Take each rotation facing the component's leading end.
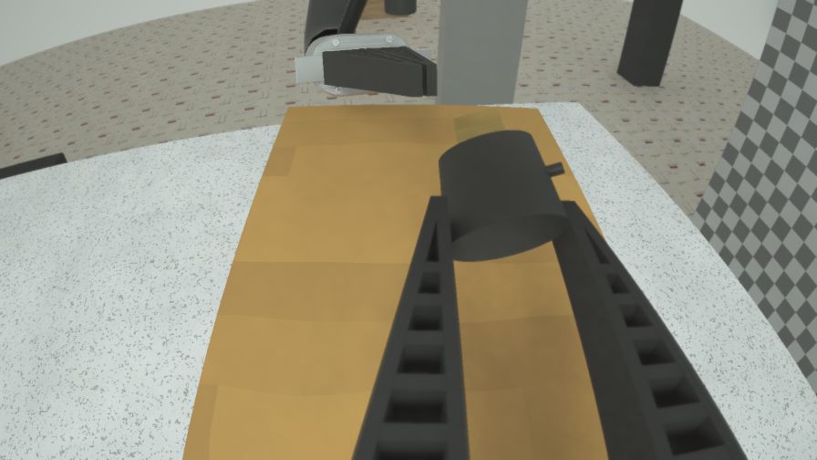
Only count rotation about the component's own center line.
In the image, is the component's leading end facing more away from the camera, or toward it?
away
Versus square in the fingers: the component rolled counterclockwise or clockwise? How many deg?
21° clockwise
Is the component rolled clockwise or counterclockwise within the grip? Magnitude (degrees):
21° clockwise
